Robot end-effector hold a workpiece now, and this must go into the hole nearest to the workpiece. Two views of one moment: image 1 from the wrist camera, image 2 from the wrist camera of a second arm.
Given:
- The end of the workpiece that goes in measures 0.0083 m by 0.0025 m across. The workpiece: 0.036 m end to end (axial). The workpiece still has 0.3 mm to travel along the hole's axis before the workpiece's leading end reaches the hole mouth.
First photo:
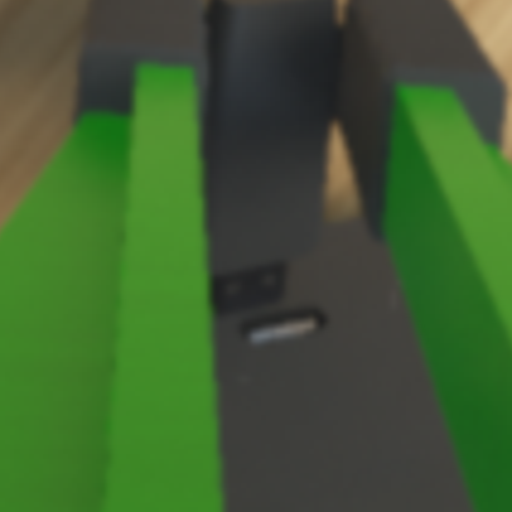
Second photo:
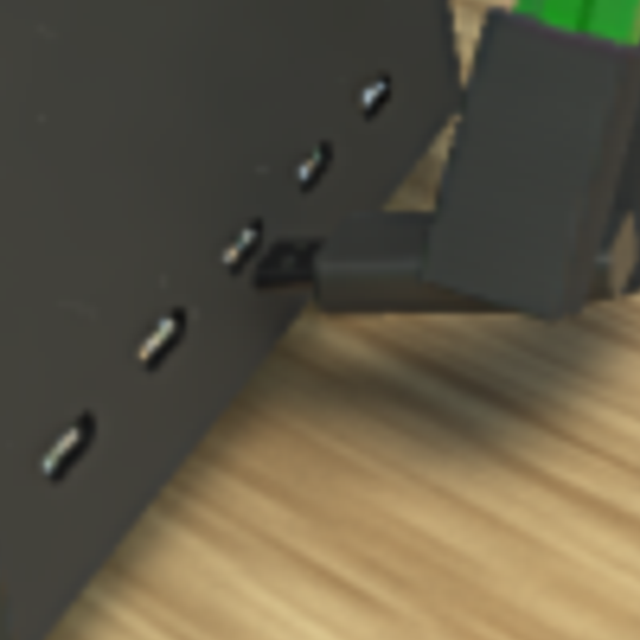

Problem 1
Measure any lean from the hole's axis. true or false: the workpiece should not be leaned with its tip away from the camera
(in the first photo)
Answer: true

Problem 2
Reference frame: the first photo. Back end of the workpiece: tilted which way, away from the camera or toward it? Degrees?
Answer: Toward the camera, 2°

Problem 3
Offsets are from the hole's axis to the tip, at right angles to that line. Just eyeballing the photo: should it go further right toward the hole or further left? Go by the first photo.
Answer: It should go further right.

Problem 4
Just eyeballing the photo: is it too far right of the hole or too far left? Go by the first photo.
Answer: It's too far left.

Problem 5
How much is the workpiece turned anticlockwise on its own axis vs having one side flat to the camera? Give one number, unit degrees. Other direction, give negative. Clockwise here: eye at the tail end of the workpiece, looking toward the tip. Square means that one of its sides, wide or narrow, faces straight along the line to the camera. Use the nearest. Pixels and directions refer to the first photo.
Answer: 27

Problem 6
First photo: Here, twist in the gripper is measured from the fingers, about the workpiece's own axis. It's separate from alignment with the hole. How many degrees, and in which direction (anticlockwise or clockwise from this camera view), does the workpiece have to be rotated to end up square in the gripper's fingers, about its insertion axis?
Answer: 21°, clockwise

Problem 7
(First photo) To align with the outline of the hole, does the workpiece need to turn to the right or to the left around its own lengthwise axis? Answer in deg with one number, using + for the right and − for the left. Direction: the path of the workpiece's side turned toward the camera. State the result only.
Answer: 0

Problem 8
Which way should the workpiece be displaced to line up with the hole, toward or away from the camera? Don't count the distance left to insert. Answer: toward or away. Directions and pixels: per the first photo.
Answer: toward

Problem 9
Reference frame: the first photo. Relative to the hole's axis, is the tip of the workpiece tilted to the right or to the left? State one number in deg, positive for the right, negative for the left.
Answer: 1
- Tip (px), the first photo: [243, 302]
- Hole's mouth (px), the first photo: [283, 324]
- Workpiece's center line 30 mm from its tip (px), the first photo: [270, 37]
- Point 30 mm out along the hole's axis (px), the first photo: [320, 50]
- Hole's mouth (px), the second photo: [246, 247]
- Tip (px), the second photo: [265, 265]
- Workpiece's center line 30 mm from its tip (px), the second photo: [565, 257]
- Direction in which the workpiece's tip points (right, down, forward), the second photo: [-0.99, 0.03, 0.13]
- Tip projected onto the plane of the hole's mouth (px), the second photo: [262, 265]
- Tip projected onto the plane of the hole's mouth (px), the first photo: [243, 305]

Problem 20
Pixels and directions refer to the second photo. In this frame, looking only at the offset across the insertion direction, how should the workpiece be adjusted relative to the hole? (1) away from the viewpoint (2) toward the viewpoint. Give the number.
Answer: 2
